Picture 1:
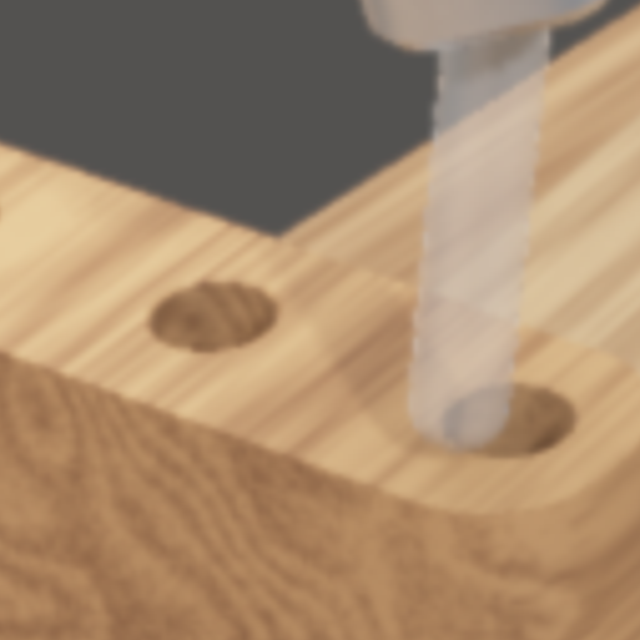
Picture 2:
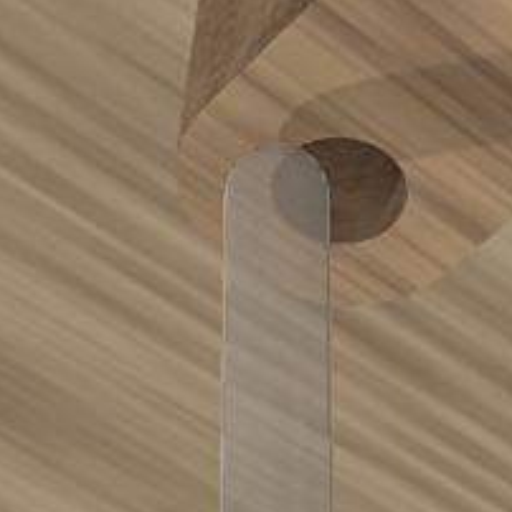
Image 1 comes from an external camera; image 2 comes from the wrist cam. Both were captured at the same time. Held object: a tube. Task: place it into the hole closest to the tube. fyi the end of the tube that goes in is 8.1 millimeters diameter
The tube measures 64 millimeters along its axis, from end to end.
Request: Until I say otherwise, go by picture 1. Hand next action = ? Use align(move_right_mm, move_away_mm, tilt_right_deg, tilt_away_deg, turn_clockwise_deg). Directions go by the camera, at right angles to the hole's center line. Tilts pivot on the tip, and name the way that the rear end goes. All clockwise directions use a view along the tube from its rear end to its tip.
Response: align(4.6, 5.0, -9, -4, 0)
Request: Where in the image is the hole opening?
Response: [509, 418]
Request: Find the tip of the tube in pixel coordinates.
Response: [454, 444]
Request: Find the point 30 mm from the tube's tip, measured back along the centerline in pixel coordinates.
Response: [488, 113]
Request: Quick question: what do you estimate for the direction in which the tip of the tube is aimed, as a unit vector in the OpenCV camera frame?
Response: [-0.13, 0.84, 0.53]
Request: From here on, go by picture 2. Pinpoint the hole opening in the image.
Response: [339, 194]
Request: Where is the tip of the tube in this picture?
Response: [277, 156]
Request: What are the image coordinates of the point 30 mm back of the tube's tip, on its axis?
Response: [277, 477]
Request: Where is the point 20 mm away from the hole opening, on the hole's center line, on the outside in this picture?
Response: [327, 369]
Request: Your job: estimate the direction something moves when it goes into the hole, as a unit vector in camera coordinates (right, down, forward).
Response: [0.06, -0.77, 0.64]
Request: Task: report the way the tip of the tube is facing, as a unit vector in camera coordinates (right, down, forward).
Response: [0.00, -0.86, 0.50]
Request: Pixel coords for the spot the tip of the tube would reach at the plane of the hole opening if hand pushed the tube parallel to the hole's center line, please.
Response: [278, 145]
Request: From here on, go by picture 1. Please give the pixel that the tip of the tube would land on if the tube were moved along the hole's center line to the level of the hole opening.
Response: [455, 457]
